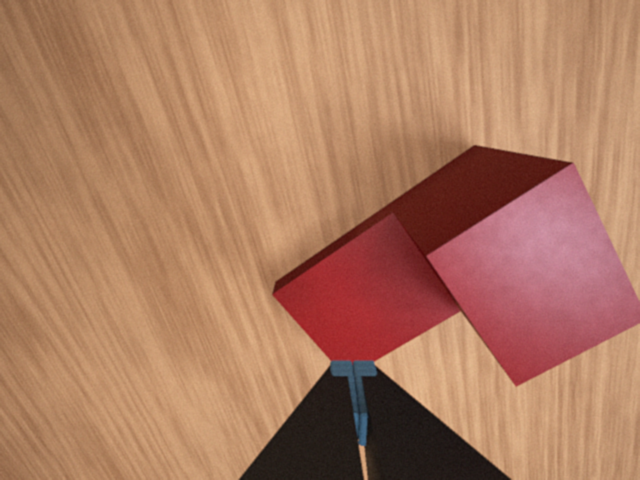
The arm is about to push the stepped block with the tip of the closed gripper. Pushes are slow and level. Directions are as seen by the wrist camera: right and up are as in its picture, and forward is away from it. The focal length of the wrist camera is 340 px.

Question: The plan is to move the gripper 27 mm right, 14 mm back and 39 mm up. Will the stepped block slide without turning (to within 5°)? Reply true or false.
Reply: false
